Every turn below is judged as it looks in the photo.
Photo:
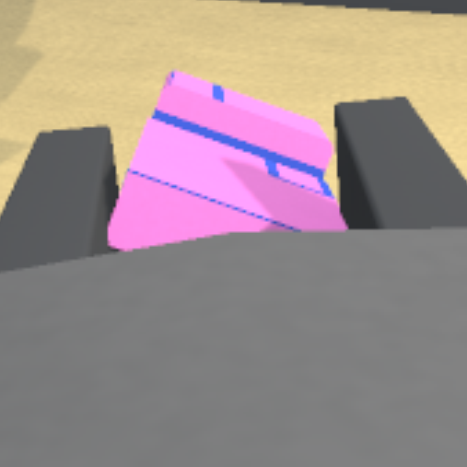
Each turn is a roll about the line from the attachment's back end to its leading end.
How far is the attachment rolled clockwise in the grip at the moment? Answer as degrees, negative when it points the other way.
+26
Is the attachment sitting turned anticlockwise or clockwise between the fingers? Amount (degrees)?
26° clockwise
